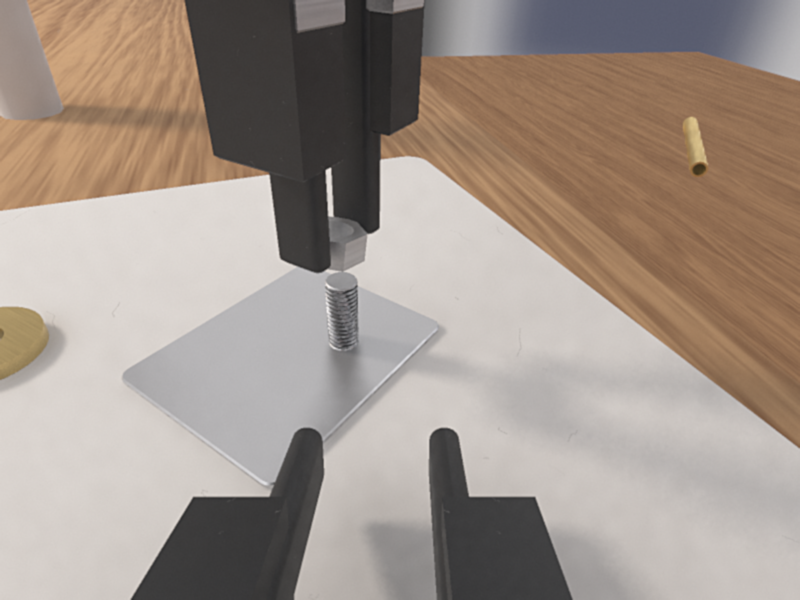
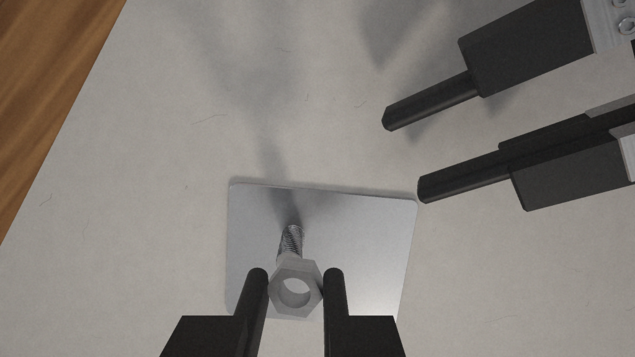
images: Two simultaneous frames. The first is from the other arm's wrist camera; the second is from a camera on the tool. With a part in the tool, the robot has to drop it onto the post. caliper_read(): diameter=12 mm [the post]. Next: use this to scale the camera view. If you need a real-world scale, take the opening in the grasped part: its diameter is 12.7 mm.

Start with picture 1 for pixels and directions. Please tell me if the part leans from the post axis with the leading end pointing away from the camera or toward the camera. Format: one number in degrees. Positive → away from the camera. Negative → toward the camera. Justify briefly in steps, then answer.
If it were straight, the part would be seen about 59° from end-on
It's seen about 63° from end-on
Its rear end leans 63 - 59 = 4° away from the camera, so its leading end points toward the camera
Answer: -4
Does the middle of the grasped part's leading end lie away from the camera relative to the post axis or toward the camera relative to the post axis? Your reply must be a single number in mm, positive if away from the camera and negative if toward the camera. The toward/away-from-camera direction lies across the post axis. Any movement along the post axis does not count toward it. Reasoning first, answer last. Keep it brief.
Picture 1: leading end at [331, 256], post at [341, 280]
Picture 2: leading end at [298, 279], post at [289, 263]
Let g be the gap along the axis, d the offset away from picture 1's camera, and s the offset to the right in picture 1
s ≈ -2.8 mm
In picture 1 it looks 8.1 mm out along the axis: 0.83 g + 0.56 d + 0.01 s = 8.1
In picture 2 it looks 4.8 mm across the axis (right is positive): -0.7 d - 0.71 s = 4.8
Solving: g = 12.5 mm, d = -4.0 mm
Answer: -4.0
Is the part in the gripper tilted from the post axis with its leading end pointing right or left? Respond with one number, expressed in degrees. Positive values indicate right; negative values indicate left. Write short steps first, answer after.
Leading end at [331, 256]
10 mm back along its center line: [334, 229]
If it were straight, that would be at [330, 230]
The difference has a component of 3.5 px right
At about 3.1 px/mm, that's 3.5 / 3.1 = 1.1 mm
Its rear end leans asin(1.1 / 10) = 6° that way, so its leading end points left
Answer: -6
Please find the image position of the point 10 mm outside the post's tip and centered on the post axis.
[340, 256]
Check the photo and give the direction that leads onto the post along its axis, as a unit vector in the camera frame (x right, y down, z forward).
[-0.04, 0.81, 0.59]
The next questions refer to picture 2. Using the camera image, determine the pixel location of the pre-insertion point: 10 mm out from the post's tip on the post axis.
[287, 276]
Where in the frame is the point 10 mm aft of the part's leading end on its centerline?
[293, 293]
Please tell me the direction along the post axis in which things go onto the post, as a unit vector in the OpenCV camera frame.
[0.00, -0.28, 0.96]
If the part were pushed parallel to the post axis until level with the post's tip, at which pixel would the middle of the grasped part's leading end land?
[300, 263]
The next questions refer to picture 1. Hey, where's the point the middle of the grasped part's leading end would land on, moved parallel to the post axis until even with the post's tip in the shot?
[333, 286]
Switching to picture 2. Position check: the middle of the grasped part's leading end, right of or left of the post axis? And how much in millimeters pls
Right, 4.8 mm
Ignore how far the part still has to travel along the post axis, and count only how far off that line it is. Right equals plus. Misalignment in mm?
4.8 mm
